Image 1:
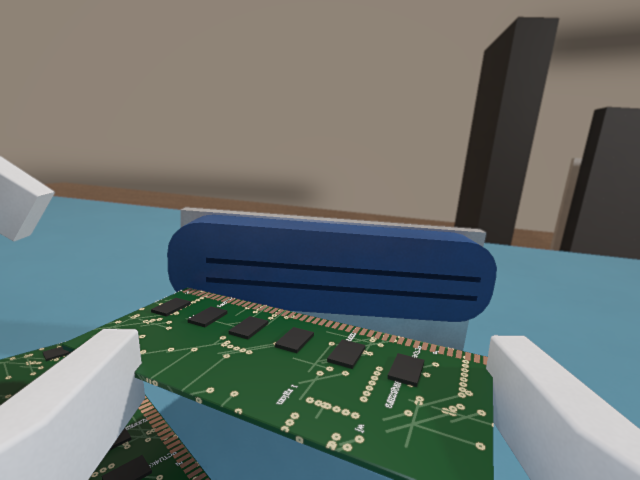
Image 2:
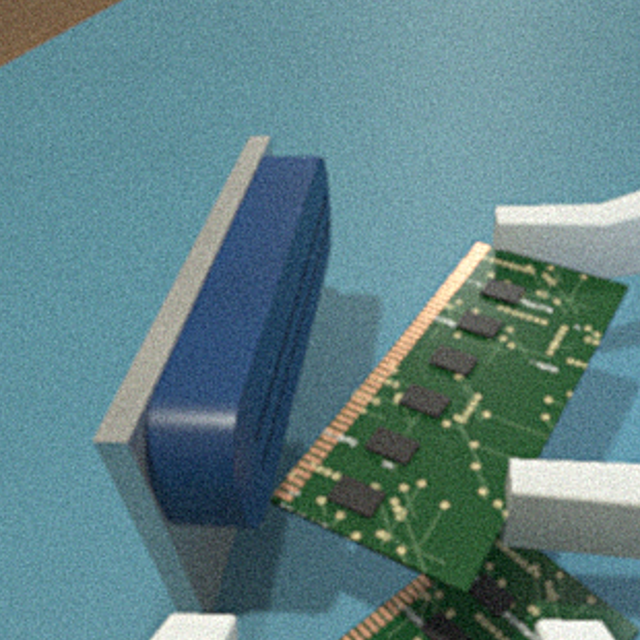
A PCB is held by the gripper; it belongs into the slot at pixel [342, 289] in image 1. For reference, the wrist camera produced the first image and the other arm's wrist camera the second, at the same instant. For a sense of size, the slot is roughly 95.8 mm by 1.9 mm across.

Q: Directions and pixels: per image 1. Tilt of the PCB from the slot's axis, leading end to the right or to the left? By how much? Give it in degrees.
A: Right, 25°
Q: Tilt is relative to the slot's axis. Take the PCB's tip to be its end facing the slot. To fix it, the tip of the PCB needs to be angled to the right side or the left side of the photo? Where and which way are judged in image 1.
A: It needs to be angled to the left side.
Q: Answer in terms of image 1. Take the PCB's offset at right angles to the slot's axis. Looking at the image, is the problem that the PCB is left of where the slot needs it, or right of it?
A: It's left of it.
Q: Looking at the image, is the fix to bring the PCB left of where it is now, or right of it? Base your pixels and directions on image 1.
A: The fix is to bring it right.
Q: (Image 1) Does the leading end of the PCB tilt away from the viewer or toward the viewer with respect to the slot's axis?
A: Away
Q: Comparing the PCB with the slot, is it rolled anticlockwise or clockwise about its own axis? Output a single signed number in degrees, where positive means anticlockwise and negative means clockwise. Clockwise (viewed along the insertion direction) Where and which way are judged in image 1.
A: 3
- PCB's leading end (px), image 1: (312, 318)
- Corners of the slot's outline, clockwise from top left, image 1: (212, 277), (471, 295), (470, 300), (211, 282)
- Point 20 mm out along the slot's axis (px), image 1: (346, 314)
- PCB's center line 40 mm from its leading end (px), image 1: (221, 402)
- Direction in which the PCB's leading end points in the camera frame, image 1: [0.42, -0.22, 0.88]
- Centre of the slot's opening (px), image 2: (302, 318)
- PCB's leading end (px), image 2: (390, 350)
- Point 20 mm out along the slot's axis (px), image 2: (384, 320)
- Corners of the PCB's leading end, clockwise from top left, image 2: (473, 246), (473, 251), (277, 494), (275, 489)
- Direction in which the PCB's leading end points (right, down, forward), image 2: [-0.88, -0.36, 0.33]
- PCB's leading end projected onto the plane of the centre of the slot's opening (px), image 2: (295, 348)
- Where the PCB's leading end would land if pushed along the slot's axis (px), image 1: (313, 289)
